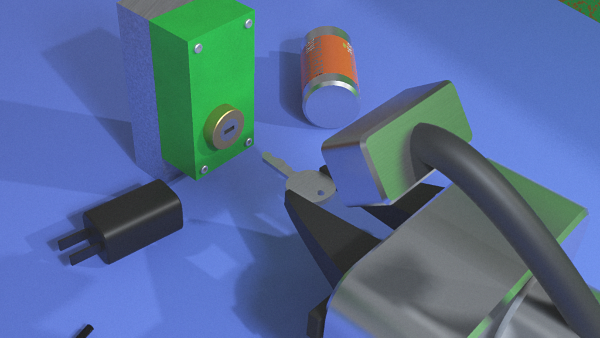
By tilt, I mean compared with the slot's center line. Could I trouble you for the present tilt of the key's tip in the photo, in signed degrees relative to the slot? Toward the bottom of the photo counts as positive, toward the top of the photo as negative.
-4°
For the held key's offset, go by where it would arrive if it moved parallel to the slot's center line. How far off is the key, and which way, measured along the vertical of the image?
1.3 mm toward the bottom
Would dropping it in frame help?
No
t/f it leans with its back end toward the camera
true
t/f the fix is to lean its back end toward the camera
false
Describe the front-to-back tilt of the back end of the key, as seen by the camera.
Leaning toward the camera
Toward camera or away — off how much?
2.9 mm away from the camera.
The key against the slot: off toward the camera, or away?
away
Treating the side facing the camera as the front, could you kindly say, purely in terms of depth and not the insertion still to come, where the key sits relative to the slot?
Behind it
